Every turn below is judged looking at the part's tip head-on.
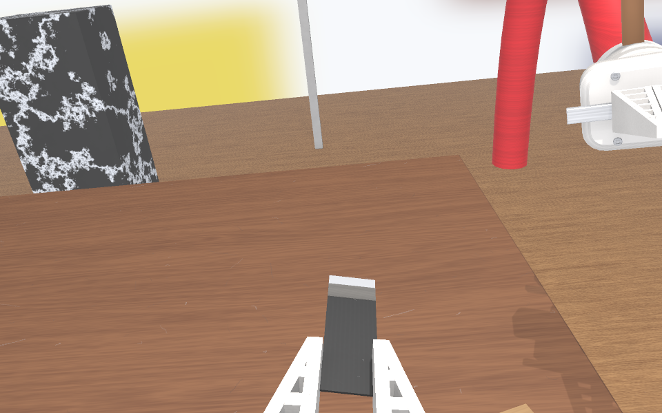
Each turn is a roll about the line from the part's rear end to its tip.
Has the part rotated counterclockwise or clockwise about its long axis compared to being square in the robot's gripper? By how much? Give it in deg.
5° counterclockwise
